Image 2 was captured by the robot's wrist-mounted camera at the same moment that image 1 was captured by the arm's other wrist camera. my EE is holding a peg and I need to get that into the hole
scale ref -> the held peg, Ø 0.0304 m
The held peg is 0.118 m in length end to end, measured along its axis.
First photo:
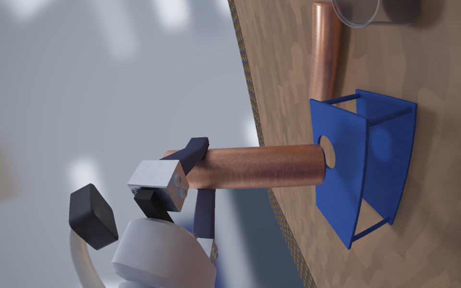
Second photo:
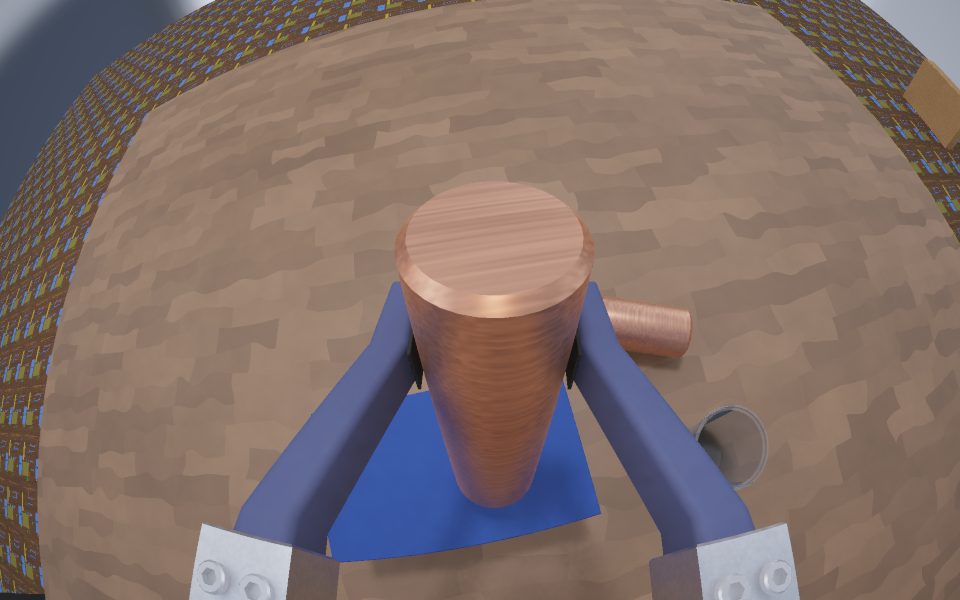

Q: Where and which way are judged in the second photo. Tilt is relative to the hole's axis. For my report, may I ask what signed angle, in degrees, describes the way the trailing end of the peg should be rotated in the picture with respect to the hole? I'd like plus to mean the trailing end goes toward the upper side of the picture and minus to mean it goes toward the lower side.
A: -15.2°
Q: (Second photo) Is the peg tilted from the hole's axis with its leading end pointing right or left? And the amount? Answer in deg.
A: 4.1° left
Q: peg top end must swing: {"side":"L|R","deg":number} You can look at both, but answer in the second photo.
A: {"side":"L","deg":4.1}
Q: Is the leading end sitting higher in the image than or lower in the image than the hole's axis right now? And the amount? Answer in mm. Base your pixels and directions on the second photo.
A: 19 mm lower
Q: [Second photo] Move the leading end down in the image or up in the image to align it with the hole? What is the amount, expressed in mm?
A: 19 mm up
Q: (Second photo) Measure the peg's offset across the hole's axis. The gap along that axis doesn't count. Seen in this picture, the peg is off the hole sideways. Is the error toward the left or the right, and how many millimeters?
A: Toward the right, 9 mm
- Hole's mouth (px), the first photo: (325, 152)
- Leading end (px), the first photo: (320, 164)
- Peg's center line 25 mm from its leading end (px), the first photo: (288, 166)
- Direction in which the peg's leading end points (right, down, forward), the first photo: [0.99, -0.05, -0.14]
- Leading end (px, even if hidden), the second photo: (494, 472)
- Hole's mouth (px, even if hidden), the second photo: (477, 431)
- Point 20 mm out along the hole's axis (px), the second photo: (471, 424)
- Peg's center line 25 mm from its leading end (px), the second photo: (494, 451)
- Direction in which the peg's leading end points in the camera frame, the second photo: [0.00, 0.67, 0.75]
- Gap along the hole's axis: 16 mm
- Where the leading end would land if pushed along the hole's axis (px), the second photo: (497, 473)
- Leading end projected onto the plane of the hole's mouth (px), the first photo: (338, 157)
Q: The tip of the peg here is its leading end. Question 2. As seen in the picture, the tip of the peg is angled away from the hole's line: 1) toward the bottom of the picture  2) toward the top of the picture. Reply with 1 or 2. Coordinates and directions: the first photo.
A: 1
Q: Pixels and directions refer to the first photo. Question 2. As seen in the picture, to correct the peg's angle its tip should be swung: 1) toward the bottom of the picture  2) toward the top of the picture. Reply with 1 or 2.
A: 2
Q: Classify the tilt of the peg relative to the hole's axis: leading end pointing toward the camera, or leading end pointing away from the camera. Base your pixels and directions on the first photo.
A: Toward
